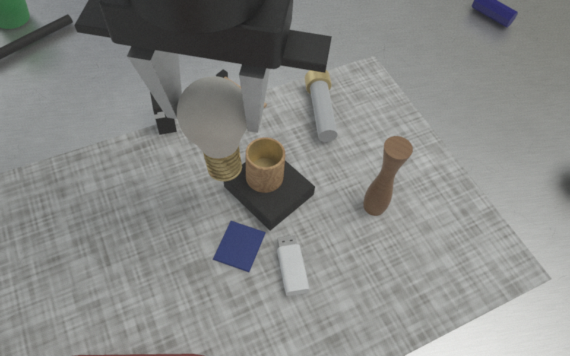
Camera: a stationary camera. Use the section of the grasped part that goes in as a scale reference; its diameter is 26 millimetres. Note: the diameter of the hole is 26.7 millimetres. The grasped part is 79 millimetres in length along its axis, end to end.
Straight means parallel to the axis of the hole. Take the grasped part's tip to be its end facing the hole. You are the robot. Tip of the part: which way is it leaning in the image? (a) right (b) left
a
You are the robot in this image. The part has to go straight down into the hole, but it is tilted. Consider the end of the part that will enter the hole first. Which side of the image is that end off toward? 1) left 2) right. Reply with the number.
2
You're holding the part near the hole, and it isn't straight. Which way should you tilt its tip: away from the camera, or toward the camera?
away
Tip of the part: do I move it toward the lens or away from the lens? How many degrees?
Away from the lens, 7°
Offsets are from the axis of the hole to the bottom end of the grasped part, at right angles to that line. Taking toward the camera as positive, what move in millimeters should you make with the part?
-15.8 mm
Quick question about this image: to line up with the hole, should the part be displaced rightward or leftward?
It should be displaced rightward.
